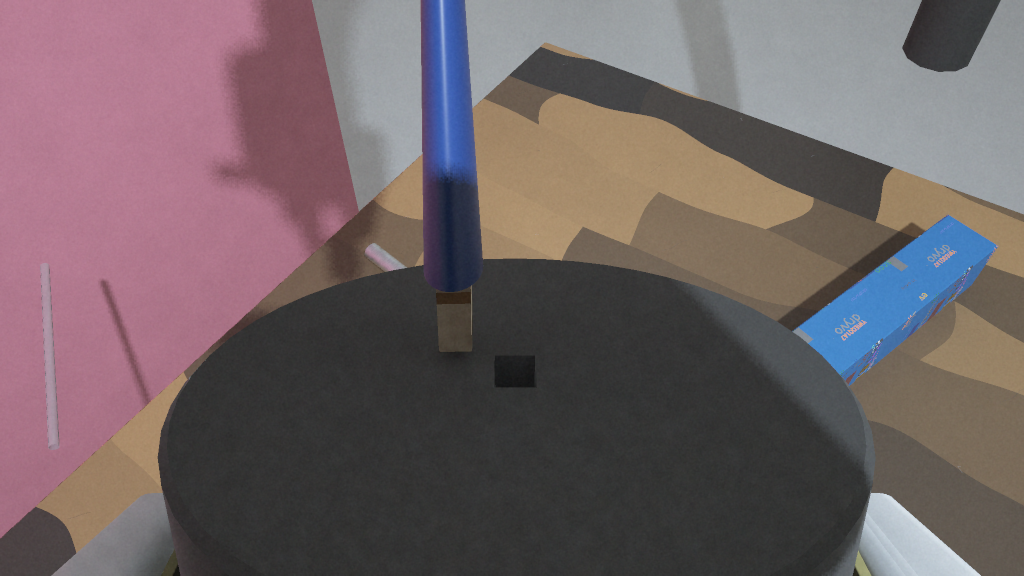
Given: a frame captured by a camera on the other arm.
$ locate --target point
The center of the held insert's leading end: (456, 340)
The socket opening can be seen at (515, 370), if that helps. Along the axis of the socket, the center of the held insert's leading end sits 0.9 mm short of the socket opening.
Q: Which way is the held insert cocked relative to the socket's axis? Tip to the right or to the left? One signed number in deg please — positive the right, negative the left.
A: 1
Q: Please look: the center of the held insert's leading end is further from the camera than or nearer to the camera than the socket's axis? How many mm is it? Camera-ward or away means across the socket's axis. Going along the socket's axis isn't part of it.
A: Further, 3.5 mm
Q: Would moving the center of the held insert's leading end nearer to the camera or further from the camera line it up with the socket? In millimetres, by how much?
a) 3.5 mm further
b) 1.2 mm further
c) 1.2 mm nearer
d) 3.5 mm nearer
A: d
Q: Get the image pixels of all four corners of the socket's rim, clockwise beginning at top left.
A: (494, 355), (534, 355), (536, 387), (493, 387)
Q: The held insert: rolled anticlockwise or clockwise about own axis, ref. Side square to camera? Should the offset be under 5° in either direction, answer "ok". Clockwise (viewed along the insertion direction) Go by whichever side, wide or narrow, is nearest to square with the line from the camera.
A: ok
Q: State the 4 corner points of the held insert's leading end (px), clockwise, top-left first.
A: (442, 329), (473, 328), (472, 351), (439, 352)
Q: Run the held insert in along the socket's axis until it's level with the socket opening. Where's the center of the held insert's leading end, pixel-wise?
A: (456, 350)
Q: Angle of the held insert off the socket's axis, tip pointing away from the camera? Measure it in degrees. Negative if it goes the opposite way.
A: -1
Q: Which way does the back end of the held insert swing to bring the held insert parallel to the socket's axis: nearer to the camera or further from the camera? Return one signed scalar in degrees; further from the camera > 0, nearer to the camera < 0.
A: -1
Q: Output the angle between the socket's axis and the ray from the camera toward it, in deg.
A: 61°
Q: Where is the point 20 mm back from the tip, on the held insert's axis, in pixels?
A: (446, 81)
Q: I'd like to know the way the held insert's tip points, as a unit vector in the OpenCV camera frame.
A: [0.01, 0.93, 0.37]
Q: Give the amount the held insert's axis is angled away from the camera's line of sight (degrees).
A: 65°
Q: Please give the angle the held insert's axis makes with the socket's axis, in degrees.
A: 2°
